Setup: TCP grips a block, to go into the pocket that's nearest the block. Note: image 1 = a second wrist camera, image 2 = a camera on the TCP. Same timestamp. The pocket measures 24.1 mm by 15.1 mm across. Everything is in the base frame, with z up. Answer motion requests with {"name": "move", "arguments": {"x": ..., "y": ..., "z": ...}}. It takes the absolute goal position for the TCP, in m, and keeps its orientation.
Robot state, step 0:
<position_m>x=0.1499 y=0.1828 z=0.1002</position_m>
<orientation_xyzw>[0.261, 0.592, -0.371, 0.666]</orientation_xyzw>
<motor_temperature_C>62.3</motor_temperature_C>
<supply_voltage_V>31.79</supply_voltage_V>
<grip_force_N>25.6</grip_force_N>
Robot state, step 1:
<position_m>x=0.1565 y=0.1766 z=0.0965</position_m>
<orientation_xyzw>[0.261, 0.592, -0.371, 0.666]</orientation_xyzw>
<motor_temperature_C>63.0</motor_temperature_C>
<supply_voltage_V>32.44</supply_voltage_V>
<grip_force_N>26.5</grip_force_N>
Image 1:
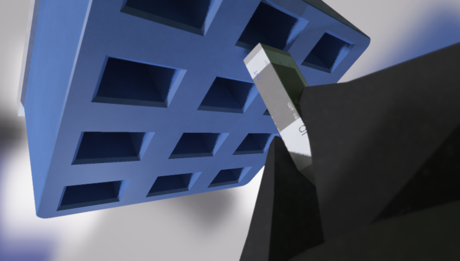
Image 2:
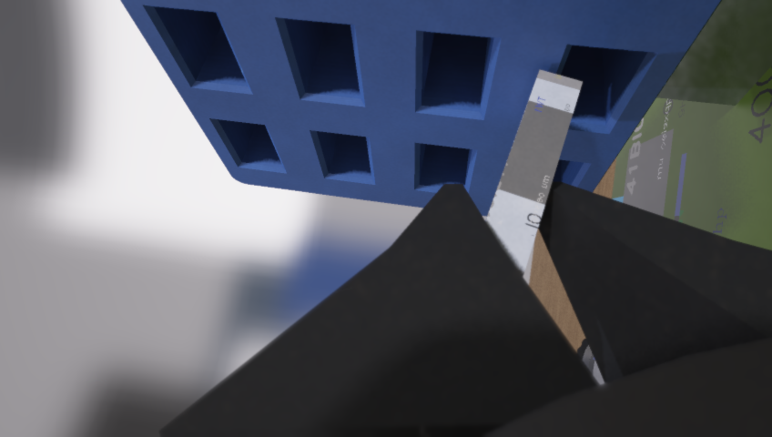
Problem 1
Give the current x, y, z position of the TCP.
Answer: x=0.1565 y=0.1766 z=0.0965
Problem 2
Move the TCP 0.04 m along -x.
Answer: {"name": "move", "arguments": {"x": 0.1165, "y": 0.1766, "z": 0.0965}}
